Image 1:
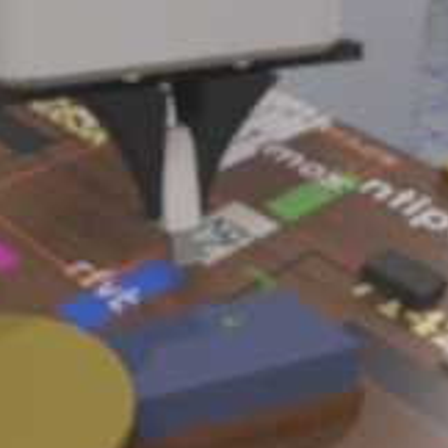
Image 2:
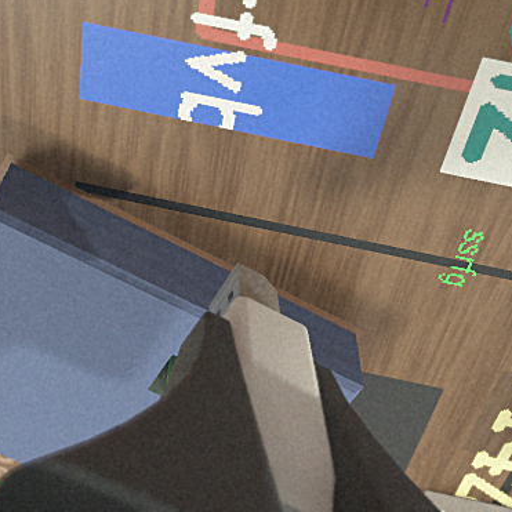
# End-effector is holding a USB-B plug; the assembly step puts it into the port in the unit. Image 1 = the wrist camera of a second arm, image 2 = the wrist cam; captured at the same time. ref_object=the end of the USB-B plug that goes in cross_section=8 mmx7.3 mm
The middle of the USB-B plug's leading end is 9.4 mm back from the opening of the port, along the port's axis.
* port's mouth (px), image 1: [229, 320]
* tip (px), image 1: [182, 263]
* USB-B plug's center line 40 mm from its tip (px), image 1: [169, 138]
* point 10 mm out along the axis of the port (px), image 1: [228, 289]
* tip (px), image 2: [245, 294]
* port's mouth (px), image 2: [180, 381]
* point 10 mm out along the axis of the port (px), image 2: [175, 430]
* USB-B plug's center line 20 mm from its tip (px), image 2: [252, 387]
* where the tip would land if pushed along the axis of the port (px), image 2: [245, 254]
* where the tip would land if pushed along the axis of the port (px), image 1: [183, 290]
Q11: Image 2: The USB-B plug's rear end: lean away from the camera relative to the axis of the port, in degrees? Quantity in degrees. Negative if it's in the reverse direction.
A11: -6
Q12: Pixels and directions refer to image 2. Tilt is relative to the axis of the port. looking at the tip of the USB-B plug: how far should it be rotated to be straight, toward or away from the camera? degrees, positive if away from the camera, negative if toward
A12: -6°
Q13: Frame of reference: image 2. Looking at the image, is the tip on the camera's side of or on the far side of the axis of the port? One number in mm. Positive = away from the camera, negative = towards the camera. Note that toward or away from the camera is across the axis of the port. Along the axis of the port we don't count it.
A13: -25.6
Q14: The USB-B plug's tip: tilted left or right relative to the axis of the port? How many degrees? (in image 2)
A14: left, 3°
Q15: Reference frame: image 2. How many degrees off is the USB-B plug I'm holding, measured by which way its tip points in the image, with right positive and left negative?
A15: -3°
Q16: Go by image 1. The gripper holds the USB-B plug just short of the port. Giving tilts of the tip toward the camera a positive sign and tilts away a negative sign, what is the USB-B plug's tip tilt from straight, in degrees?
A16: +6°
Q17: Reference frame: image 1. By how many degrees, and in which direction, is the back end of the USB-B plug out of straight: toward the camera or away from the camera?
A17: 6°, away from the camera
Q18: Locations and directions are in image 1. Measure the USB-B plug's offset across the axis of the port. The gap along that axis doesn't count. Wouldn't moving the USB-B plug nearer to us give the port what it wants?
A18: Yes
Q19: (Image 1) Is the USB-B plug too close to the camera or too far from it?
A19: Too far
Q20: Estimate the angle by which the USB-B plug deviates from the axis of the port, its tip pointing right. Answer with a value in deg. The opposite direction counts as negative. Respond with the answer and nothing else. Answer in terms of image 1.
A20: 3
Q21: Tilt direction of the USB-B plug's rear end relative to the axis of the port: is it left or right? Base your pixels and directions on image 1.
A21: left
